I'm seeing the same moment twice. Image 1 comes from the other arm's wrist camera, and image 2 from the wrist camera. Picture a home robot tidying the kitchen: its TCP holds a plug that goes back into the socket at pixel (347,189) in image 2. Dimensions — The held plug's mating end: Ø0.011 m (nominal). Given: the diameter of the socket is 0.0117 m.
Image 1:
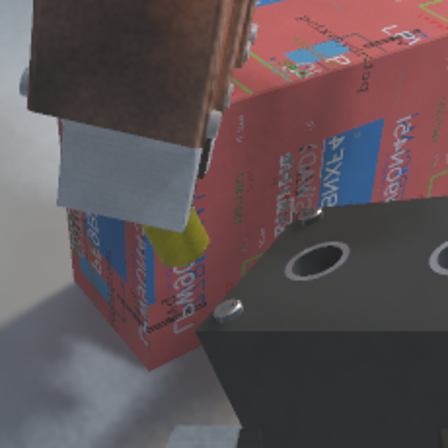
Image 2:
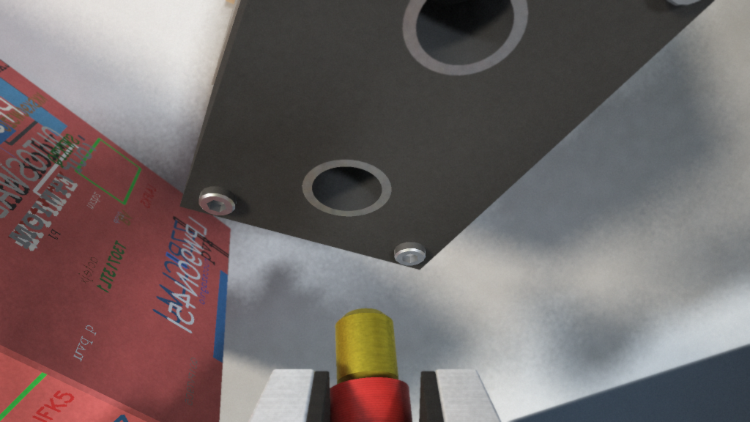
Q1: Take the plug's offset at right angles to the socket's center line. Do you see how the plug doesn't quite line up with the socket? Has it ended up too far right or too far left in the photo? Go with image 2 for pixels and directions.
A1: It's ended up too far right.

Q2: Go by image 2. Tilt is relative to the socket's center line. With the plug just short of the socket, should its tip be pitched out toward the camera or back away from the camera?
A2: Back away from the camera

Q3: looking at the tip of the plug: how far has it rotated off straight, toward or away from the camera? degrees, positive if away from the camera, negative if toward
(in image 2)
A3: -2°

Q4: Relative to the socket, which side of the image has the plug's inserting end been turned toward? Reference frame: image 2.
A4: Left

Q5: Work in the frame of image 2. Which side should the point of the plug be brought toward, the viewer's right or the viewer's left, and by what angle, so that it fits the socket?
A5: The viewer's right, 4°

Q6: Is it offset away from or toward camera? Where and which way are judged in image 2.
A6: Away

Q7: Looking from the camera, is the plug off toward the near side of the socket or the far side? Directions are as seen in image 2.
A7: Far side

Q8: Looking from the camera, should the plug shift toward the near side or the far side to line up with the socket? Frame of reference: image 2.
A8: Near side
